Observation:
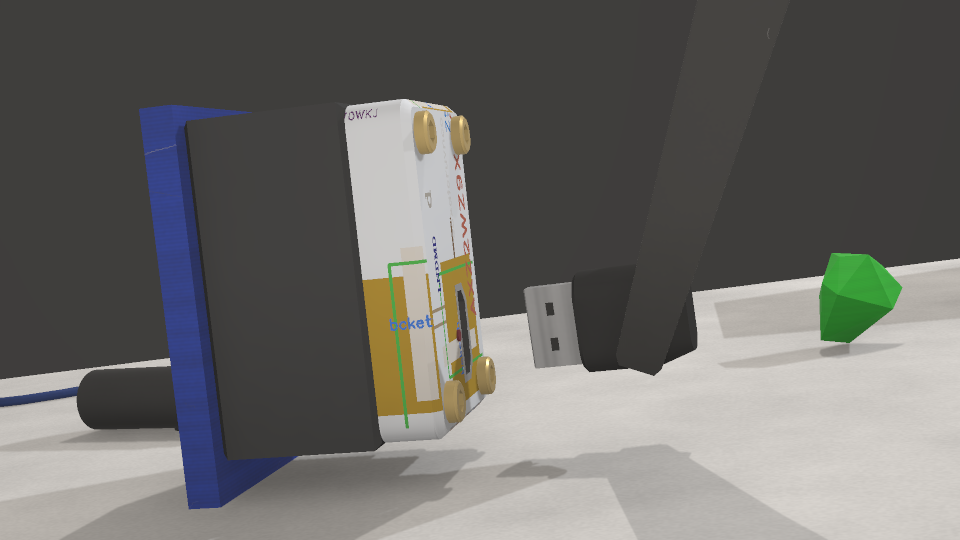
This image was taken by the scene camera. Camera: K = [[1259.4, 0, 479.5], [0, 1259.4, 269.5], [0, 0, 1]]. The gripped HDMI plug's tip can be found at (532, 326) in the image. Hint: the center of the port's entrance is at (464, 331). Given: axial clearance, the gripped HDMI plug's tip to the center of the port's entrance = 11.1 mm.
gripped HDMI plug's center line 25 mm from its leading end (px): (673, 311)
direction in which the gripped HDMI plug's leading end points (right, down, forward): [-0.94, 0.12, 0.31]
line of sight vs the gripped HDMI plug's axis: 74°
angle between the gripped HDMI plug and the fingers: 65°
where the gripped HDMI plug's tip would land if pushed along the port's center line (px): (470, 331)
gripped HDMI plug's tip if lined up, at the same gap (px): (527, 326)

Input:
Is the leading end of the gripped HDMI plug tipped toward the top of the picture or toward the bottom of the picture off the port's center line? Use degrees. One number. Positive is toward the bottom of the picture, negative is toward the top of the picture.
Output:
1

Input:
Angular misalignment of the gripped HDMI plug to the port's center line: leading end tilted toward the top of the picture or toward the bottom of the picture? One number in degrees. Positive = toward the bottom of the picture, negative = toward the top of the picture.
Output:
1

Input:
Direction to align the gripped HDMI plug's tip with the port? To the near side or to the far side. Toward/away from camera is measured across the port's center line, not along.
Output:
near side

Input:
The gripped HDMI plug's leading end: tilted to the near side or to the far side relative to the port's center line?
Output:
far side

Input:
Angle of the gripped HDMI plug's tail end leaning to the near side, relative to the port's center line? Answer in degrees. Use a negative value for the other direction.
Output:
6
